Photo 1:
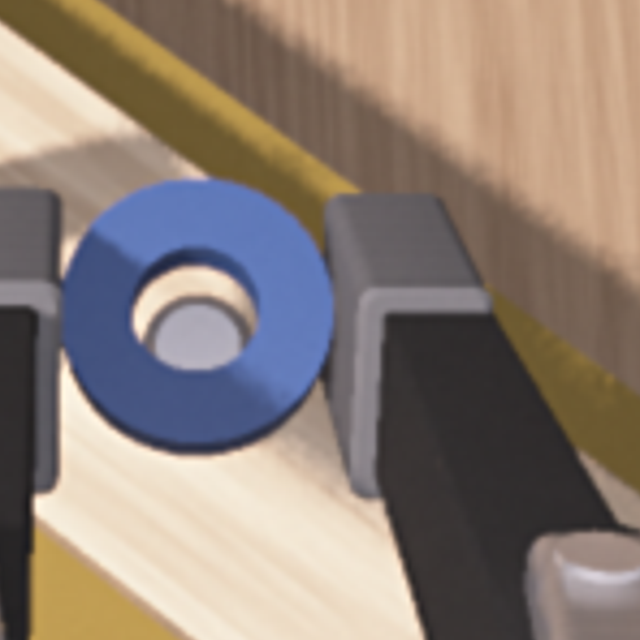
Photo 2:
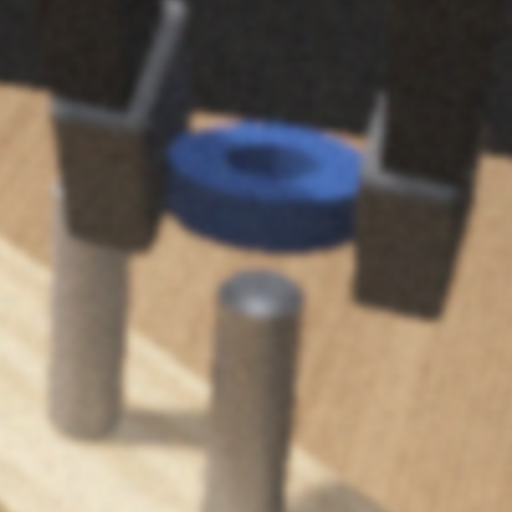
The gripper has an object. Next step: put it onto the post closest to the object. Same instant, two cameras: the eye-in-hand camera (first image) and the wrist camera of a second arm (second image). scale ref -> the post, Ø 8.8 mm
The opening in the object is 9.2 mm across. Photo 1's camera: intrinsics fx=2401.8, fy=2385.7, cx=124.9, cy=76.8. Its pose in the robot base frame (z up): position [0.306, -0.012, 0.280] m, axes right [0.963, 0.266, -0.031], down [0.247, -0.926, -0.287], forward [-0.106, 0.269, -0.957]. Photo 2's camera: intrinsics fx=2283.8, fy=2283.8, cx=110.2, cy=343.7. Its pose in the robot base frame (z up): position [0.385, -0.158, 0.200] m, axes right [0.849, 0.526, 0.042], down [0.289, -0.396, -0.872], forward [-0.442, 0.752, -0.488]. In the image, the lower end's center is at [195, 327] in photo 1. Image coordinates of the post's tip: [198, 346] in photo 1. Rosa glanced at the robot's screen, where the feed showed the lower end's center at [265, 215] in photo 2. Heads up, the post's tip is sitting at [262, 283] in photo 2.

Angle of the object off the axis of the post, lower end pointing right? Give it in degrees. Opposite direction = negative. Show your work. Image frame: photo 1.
Lower end at [195, 327]
10 mm back along its center line: [196, 291]
If it were straight, that would be at [194, 300]
The difference has a component of 2.1 px right
At about 14.31 px/mm, that's 2.1 / 14.31 = 0.1 mm
Its rear end leans asin(0.1 / 10) = 1° that way, so its lower end points left
Final answer: -1

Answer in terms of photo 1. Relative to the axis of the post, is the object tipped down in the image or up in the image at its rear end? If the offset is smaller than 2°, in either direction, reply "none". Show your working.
Lower end at [195, 327]
10 mm back along its center line: [196, 291]
If it were straight, that would be at [194, 300]
The difference has a component of 9.4 px up in the image
At about 13.98 px/mm, that's 9.4 / 13.98 = 0.7 mm
Its rear end leans asin(0.7 / 10) = 4° that way, so its lower end points down in the image
Final answer: Up
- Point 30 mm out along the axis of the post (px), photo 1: [196, 263]
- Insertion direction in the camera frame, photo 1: [0.03, 0.29, 0.96]
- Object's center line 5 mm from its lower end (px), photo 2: [271, 166]
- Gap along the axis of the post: 7.3 mm
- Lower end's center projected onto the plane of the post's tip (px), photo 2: [260, 283]
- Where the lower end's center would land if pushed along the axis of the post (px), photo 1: [195, 345]
